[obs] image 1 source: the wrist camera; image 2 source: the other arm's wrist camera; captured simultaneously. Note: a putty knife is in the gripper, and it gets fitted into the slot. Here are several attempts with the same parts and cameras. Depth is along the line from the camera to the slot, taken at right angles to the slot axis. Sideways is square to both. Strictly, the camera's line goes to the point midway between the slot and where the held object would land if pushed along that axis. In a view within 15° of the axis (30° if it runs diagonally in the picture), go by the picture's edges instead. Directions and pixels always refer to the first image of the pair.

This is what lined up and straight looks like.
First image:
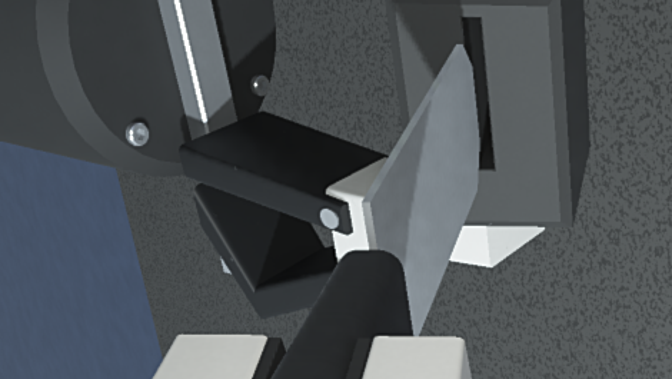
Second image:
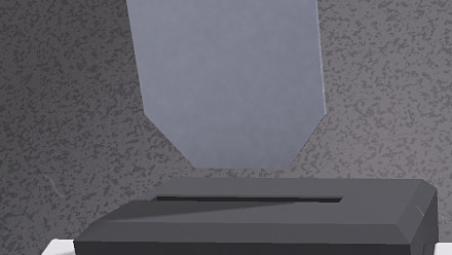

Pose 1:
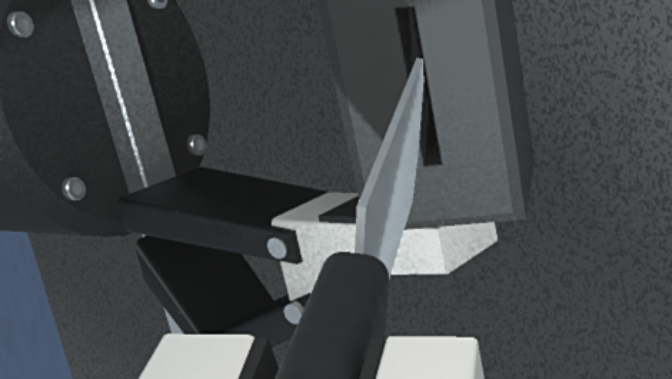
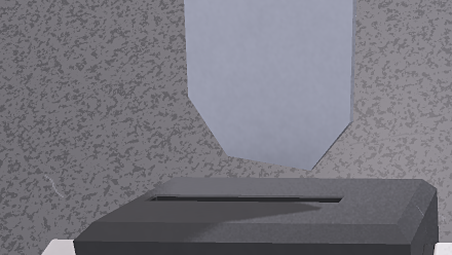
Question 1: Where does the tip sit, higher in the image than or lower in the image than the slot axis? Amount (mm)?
lower, 4.2 mm
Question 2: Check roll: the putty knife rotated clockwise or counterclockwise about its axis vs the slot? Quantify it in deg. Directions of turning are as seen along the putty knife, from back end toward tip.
clockwise, 15°
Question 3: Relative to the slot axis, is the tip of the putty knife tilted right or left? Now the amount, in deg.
0°
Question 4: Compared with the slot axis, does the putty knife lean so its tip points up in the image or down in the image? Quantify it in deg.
up, 6°
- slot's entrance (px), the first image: [419, 88]
